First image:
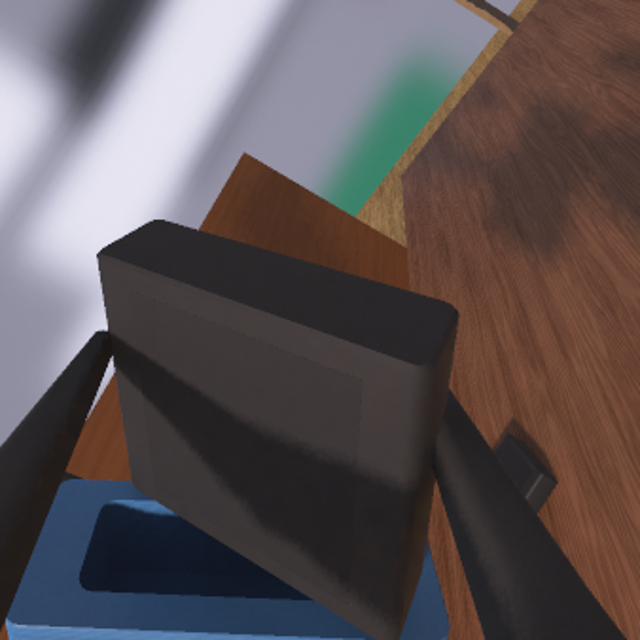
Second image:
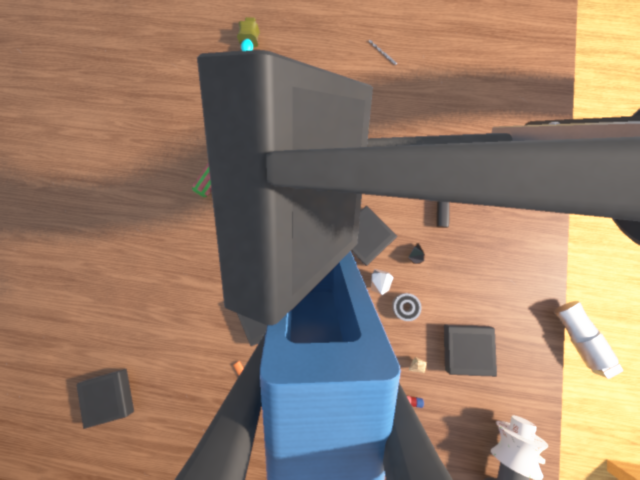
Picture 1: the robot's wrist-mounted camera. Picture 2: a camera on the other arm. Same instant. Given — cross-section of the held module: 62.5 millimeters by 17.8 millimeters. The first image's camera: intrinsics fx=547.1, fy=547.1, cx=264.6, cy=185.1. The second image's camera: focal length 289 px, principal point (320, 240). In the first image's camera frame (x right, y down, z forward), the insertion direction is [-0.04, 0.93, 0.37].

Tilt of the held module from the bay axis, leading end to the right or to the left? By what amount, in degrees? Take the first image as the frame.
3° right

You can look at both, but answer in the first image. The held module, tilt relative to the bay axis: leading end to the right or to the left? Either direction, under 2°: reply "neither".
Right

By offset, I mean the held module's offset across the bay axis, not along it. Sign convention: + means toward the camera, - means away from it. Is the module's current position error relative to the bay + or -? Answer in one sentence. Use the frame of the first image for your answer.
The error is -.

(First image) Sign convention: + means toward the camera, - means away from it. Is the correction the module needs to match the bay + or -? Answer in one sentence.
The correction is +.

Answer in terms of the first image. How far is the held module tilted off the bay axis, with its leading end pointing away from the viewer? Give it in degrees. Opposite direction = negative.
1

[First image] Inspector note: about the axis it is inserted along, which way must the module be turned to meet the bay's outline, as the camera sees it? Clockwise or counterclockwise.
counterclockwise

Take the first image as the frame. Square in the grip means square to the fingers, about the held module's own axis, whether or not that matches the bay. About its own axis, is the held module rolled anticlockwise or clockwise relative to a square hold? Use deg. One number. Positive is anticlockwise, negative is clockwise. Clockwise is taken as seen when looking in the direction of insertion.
-31

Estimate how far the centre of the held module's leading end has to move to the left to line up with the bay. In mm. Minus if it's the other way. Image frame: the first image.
3.9

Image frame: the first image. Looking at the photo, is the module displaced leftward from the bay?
No
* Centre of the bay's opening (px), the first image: (245, 547)
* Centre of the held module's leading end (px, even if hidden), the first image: (265, 521)
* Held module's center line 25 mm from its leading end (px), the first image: (263, 432)
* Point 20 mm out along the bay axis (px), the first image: (248, 476)
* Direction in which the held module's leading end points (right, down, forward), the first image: [0.02, 0.92, 0.39]
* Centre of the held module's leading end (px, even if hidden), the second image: (304, 269)
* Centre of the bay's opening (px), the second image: (317, 279)
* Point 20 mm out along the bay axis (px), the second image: (318, 224)
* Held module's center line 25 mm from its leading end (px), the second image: (306, 200)
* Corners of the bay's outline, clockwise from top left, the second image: (291, 246), (334, 245), (363, 341), (284, 343)
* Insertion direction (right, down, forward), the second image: [-0.02, 0.94, 0.35]
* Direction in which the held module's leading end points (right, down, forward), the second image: [-0.04, 0.92, 0.40]
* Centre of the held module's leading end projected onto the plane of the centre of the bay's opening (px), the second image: (304, 274)
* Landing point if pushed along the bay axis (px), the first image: (265, 528)

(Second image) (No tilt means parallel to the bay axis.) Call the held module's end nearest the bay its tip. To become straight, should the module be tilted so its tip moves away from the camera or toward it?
It should be tilted so its tip moves toward the camera.

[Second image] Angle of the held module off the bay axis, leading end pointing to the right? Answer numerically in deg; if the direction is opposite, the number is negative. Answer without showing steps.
-1

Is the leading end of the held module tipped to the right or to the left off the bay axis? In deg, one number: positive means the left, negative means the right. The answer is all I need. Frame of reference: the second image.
1
